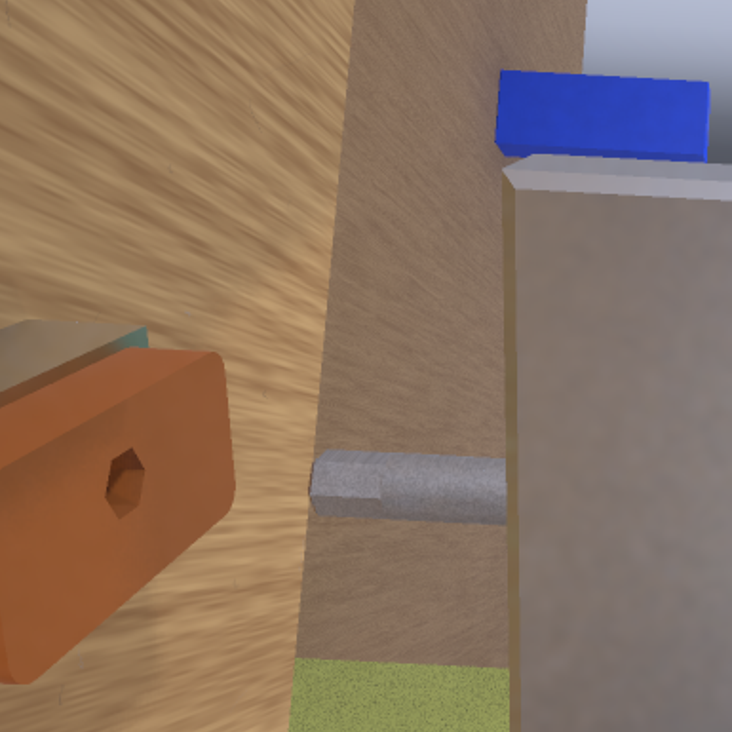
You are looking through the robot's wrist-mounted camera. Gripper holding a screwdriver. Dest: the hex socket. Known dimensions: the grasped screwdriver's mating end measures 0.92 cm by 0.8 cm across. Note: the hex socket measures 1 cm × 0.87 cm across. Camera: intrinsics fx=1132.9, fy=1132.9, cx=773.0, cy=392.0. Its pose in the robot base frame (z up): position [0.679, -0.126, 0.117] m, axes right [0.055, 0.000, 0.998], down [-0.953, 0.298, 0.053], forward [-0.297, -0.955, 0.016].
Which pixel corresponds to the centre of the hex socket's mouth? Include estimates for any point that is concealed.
(125, 483)

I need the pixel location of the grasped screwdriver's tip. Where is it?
(318, 481)

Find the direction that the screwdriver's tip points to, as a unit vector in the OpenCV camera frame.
[-1.00, -0.06, -0.04]

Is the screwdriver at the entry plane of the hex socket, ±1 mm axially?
no

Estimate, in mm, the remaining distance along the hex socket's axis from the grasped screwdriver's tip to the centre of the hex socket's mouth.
25.5 mm

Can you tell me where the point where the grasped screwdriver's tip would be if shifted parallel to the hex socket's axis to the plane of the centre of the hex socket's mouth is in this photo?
(131, 472)

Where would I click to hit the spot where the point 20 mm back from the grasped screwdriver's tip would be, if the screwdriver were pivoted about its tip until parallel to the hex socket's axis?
(464, 489)

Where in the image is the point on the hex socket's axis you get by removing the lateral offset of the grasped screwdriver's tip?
(313, 493)

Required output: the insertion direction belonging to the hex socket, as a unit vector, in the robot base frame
[0.00, 0.00, -1.00]

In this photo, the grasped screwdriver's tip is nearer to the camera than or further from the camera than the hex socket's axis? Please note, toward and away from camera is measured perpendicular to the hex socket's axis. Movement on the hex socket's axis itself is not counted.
further

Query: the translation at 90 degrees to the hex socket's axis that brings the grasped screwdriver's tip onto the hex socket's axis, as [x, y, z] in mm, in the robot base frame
[-0.9, 1.8, 0.0]

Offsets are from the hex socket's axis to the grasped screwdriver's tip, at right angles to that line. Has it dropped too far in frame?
No

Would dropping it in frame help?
Yes

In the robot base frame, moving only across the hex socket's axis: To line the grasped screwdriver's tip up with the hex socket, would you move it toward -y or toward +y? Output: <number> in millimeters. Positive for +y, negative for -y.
1.8

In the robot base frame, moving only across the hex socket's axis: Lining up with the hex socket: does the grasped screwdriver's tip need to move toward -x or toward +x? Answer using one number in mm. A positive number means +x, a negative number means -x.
-0.9
